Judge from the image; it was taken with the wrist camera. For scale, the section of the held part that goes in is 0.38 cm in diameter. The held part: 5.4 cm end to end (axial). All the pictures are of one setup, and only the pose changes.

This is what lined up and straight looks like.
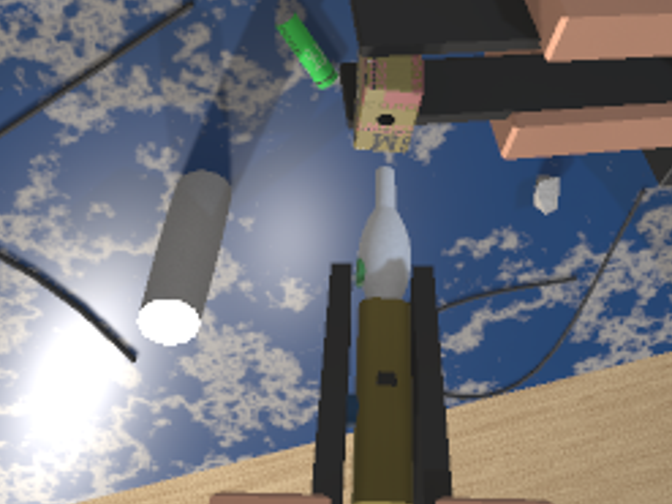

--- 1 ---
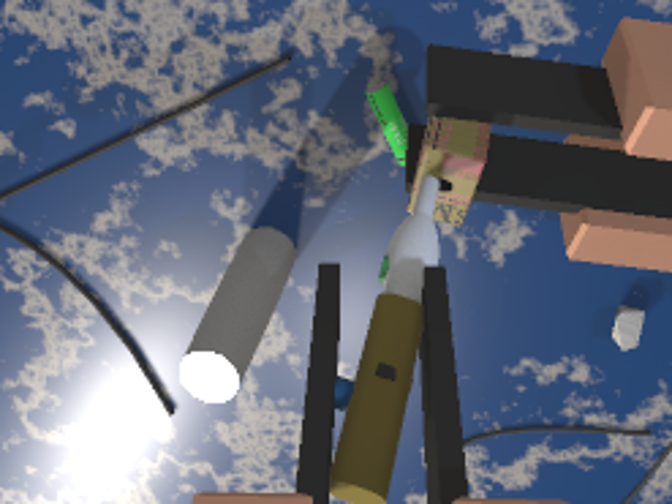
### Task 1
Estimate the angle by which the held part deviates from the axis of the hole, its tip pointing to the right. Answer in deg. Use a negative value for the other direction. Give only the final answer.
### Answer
1

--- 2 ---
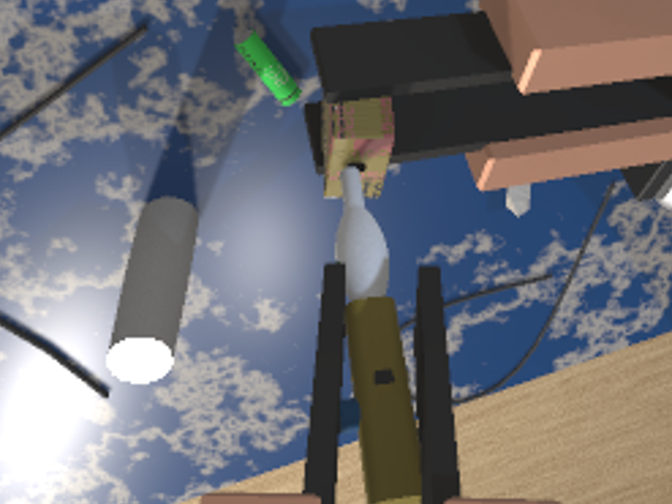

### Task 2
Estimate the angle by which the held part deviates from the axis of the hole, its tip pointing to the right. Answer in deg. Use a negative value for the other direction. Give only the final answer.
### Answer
-5

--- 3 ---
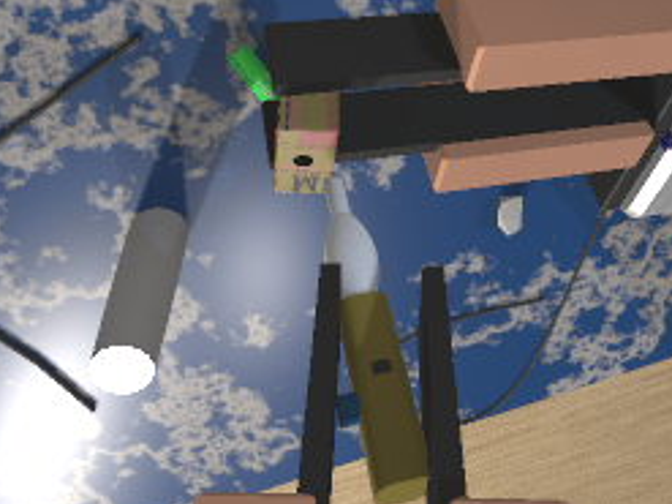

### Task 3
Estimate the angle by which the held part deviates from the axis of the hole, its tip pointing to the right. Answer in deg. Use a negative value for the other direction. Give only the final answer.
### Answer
-11

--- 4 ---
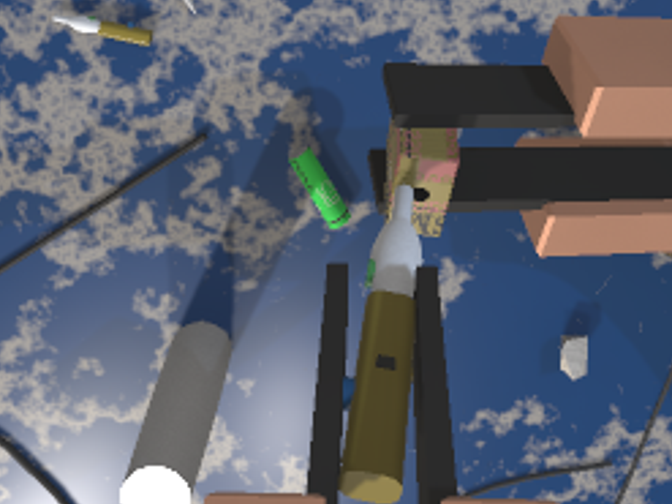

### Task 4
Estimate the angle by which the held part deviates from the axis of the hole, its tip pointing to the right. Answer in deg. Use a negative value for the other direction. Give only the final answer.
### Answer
5

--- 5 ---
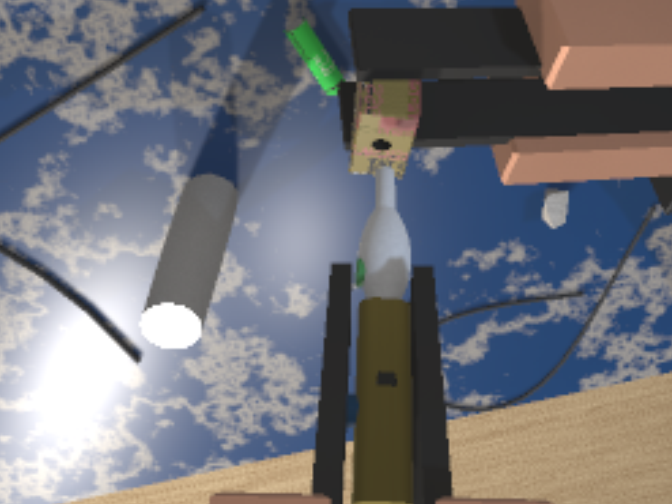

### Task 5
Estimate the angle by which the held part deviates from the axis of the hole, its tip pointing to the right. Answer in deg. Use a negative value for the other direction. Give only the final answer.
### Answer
-2

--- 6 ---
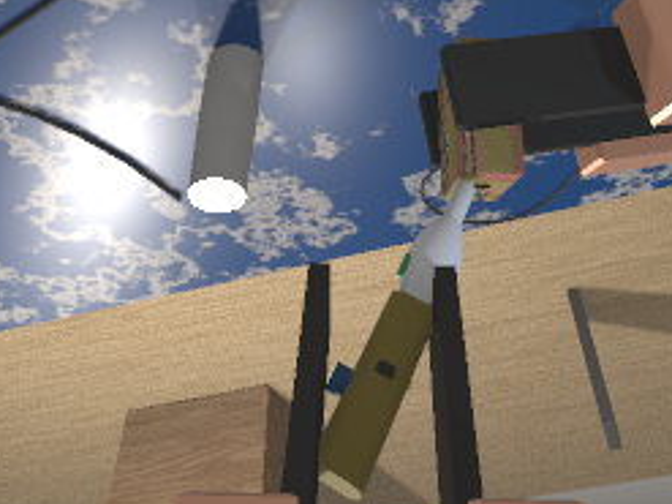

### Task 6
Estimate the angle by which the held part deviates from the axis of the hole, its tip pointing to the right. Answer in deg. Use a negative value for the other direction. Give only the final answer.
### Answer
22

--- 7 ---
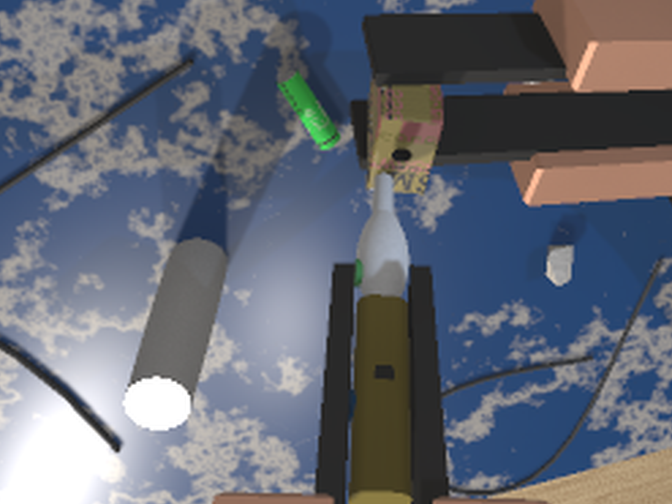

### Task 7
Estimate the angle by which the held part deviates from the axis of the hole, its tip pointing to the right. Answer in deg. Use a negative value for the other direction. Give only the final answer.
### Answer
0
